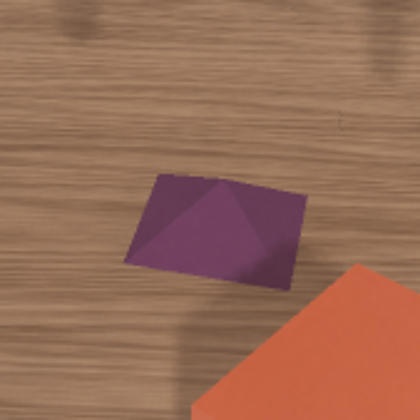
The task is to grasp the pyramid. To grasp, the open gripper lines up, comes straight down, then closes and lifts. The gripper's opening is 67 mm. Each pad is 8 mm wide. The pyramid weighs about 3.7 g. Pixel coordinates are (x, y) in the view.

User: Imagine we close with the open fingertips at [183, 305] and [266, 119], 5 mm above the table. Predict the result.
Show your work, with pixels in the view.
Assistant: Way in: clear.
The fingers overlap it by 6 mm from their tips.
They meet a corner or a slope.
That's too steep for friction to hold.
Answer: It slips out of the fingers as they lift.
